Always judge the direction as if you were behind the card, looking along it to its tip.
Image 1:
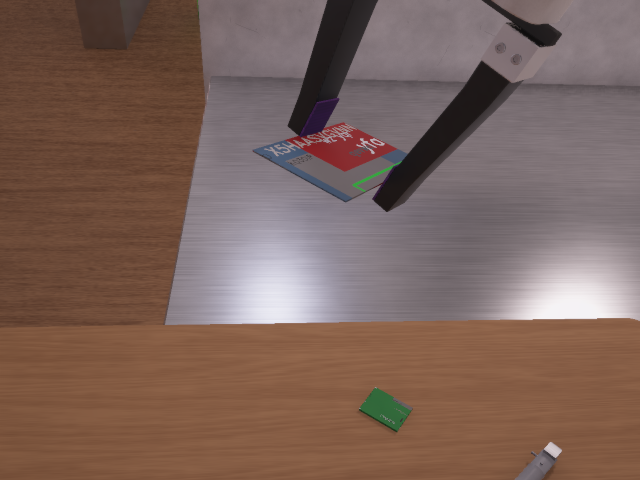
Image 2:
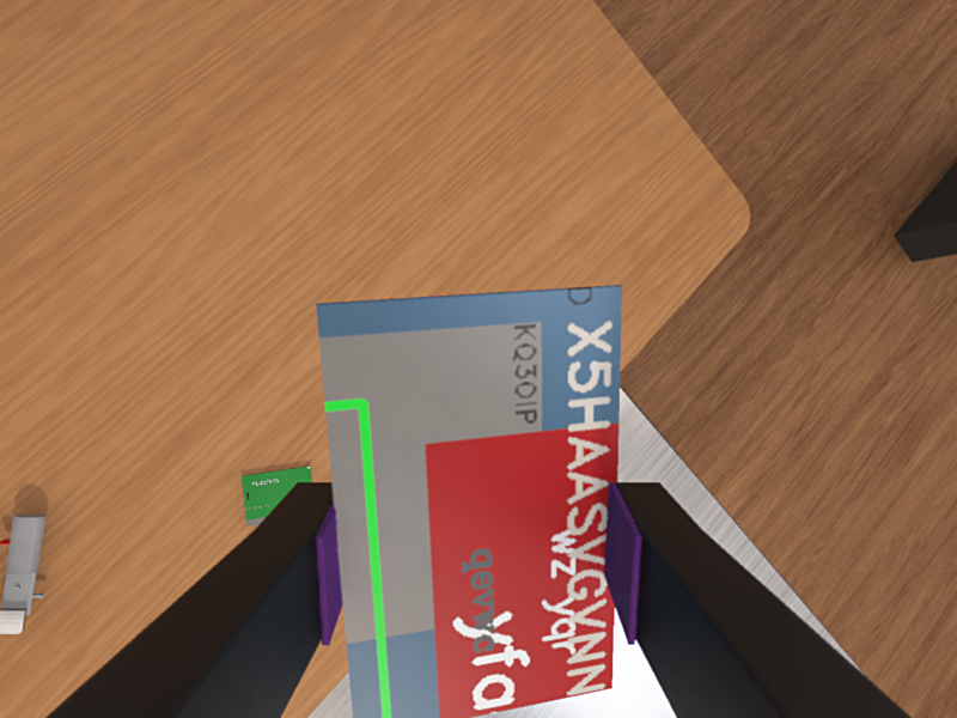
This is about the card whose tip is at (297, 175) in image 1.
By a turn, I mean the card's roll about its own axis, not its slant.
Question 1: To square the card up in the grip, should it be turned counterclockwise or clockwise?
counterclockwise
